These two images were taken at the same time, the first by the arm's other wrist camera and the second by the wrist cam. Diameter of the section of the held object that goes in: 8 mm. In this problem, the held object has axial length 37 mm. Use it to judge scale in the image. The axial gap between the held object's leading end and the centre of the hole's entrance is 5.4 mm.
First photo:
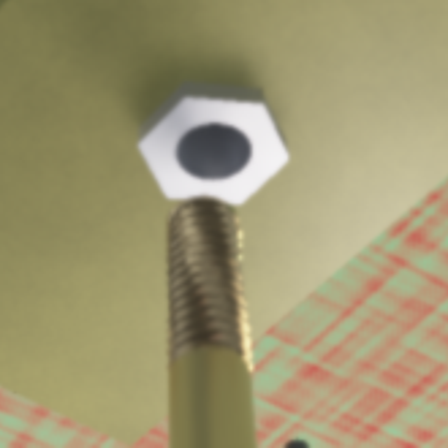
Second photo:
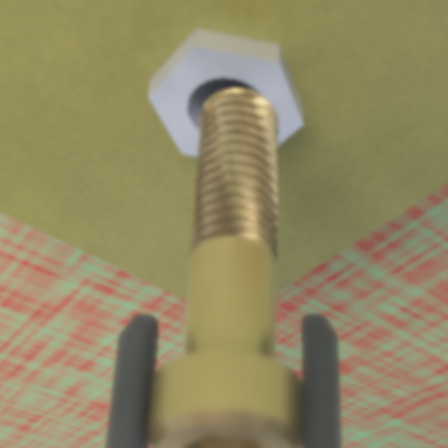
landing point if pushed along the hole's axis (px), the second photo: (241, 79)
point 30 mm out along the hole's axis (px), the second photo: (214, 348)
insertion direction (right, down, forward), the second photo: [0.00, -0.90, 0.44]
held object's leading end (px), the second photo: (239, 117)

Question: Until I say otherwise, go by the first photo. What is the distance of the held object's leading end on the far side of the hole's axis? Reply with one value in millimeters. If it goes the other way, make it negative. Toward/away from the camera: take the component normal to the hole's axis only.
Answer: 4.2

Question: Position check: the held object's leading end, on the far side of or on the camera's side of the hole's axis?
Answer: far side
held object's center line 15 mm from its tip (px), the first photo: (208, 344)

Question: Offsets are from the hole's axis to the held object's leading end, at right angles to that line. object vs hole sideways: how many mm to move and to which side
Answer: 1.6 mm, right

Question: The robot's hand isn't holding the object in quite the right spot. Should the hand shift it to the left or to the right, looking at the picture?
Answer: It should shift it to the right.
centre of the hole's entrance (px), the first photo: (214, 152)
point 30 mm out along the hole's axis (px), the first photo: (230, 412)
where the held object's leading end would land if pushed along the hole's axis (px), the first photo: (201, 180)
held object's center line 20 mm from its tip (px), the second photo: (232, 280)
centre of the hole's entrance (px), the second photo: (227, 111)
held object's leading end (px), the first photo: (202, 218)

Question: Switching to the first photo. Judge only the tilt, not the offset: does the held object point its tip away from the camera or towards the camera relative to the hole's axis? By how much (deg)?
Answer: 0°

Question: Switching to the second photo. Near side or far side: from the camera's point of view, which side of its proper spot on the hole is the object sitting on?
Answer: Near side

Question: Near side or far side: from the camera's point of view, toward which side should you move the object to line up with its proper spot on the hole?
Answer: Far side

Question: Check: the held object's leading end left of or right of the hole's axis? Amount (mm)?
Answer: 1.3 mm right

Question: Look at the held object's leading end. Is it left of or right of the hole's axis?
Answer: right
